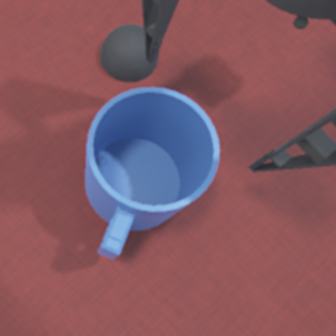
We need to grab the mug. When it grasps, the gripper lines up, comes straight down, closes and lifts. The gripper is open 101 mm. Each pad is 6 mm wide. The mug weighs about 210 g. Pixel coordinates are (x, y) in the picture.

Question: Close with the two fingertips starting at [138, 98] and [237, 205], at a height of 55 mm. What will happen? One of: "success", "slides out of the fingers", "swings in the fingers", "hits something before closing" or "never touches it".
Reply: slides out of the fingers
